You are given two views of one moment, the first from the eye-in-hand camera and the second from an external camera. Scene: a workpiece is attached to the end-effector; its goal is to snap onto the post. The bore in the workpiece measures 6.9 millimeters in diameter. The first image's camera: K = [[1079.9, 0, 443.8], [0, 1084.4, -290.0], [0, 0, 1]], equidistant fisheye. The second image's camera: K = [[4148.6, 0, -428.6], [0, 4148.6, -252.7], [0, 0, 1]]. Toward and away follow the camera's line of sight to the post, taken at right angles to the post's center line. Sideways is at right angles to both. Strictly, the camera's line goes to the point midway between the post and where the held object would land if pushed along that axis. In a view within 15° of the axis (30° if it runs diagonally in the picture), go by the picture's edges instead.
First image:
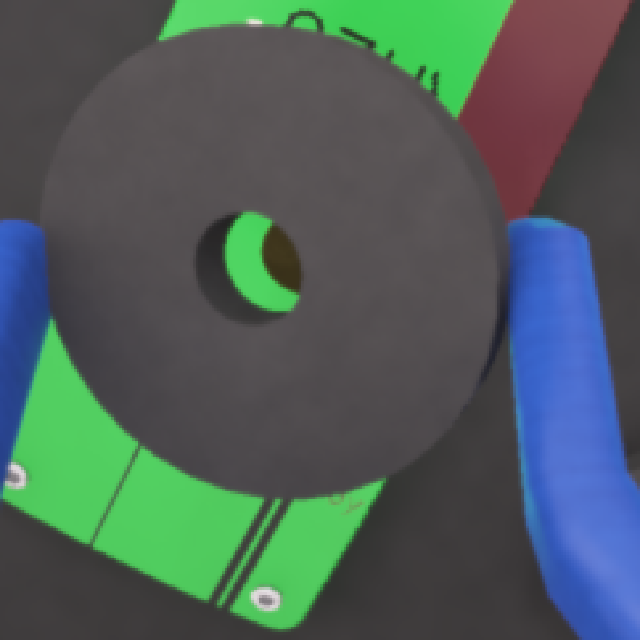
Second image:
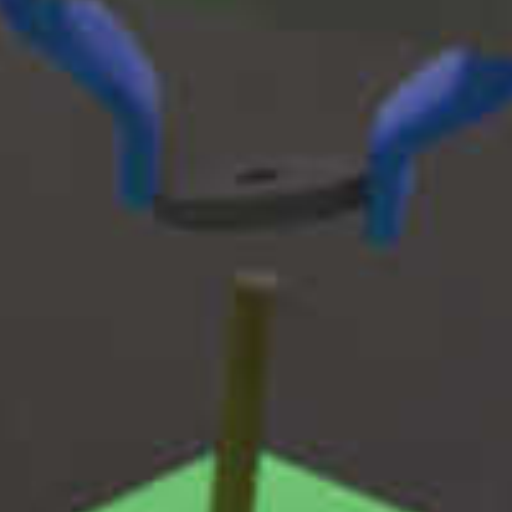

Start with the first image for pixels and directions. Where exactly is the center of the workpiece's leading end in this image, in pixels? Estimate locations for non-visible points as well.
[276, 258]
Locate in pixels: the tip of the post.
[306, 254]
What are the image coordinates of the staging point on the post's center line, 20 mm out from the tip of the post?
[258, 368]
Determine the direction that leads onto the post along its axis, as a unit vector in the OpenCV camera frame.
[0.00, 0.17, 0.99]
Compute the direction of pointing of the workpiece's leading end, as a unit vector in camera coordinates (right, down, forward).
[0.25, 0.30, 0.92]
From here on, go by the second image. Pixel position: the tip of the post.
[257, 279]
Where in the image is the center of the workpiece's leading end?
[263, 206]
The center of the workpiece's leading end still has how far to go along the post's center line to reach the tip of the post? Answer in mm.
9.6 mm
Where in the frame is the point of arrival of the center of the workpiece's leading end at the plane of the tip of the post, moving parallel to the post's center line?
[256, 271]
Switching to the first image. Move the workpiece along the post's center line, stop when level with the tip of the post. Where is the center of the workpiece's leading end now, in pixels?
[297, 215]
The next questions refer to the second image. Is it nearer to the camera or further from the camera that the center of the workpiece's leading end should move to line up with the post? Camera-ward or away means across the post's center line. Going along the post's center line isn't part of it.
Nearer
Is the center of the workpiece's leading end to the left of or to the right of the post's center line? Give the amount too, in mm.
Left, 0.2 mm
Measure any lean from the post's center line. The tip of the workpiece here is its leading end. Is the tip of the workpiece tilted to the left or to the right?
The tip is tilted to the right.
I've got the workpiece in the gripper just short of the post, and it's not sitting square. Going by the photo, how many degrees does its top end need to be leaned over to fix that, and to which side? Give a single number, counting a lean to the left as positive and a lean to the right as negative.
-13°
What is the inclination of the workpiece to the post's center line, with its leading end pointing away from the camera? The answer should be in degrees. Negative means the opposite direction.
-10
